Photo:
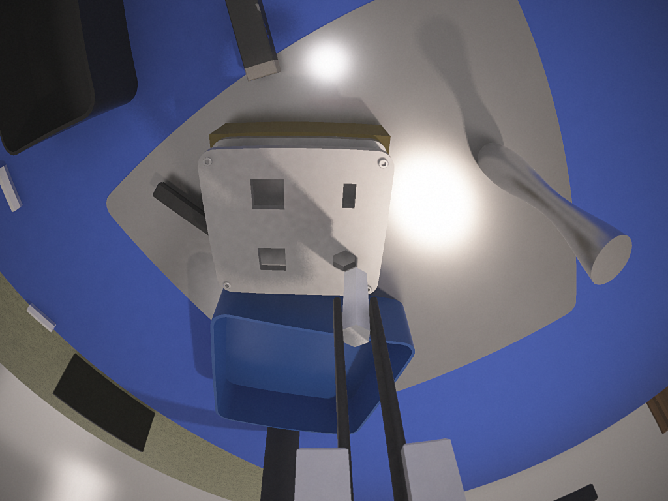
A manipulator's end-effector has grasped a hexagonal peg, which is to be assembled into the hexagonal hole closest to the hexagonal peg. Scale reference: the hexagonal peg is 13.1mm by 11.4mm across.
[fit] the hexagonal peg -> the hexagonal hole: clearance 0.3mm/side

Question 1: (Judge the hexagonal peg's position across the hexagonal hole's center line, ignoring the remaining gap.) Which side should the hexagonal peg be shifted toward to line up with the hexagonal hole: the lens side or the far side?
the lens side
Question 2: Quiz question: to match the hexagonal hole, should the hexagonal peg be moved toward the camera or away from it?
Toward it
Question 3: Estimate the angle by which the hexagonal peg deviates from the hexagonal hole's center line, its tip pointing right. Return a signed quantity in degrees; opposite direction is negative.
4
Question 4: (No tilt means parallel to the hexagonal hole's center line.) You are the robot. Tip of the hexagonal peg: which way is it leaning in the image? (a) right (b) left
a
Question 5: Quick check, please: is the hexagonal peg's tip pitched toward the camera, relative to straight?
No
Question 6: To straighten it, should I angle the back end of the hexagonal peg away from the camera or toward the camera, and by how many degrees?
Away from the camera, 5 degrees
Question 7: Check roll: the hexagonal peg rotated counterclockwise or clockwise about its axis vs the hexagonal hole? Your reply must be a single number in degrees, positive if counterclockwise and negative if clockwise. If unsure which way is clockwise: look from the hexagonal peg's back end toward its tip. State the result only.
2
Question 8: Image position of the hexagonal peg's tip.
(355, 278)
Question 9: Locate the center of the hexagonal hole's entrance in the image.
(344, 261)
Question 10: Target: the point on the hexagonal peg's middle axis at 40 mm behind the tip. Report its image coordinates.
(355, 332)
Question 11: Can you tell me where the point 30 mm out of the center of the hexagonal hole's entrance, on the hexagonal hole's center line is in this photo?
(347, 300)
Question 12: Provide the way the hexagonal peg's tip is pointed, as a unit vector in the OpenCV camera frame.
[0.06, -0.49, 0.87]
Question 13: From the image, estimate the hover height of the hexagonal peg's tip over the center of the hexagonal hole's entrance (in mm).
7.9 mm
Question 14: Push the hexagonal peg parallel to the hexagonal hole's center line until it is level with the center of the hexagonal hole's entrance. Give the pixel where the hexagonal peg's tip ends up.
(354, 268)
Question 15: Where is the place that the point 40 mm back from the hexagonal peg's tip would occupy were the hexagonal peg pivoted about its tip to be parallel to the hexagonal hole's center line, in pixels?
(362, 337)
